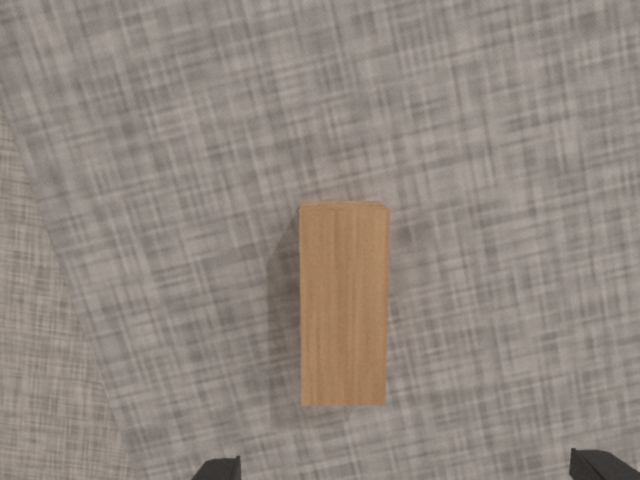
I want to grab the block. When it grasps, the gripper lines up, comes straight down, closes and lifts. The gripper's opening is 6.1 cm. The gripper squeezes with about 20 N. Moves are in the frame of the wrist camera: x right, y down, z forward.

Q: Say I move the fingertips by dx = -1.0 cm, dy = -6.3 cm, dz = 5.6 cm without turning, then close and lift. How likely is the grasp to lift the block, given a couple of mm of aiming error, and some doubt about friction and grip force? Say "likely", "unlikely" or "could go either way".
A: unlikely

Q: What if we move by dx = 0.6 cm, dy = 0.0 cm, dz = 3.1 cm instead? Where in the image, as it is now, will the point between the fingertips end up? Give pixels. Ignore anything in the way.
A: [408, 406]

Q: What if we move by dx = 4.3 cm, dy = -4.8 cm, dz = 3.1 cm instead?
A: [555, 213]

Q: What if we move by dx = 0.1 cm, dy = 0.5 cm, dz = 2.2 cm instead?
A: [393, 442]

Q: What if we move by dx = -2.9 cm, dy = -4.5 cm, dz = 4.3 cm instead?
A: [274, 228]
